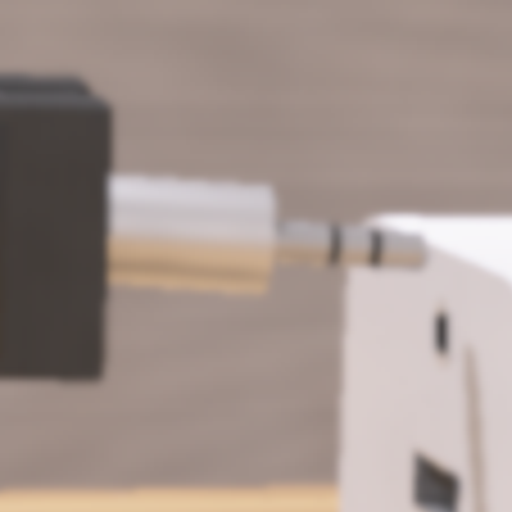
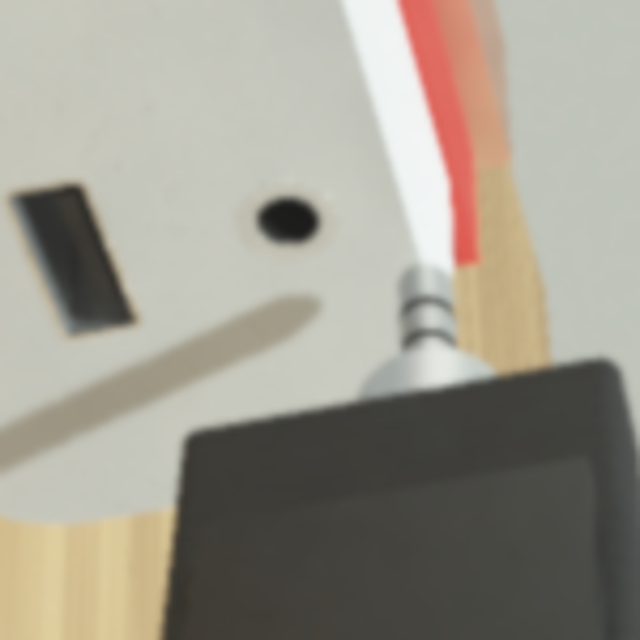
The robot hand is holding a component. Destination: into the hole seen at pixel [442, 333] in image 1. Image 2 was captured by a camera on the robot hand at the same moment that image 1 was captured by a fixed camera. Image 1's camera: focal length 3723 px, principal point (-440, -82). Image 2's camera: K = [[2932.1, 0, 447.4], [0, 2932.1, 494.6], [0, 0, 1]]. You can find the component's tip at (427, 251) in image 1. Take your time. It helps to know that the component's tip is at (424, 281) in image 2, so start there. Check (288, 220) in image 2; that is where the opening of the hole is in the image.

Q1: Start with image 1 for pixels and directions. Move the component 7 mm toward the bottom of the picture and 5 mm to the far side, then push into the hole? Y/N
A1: No. Swing the component's tail end 4° toward the bottom of the picture and 7° to the near side, pivoting on its tip. Then make that move, and push it straight in.
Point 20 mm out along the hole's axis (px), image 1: (220, 330)
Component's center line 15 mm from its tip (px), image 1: (253, 239)
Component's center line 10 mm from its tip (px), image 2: (430, 373)
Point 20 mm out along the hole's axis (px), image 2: (283, 442)
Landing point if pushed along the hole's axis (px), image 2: (423, 249)
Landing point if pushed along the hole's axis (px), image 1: (461, 252)
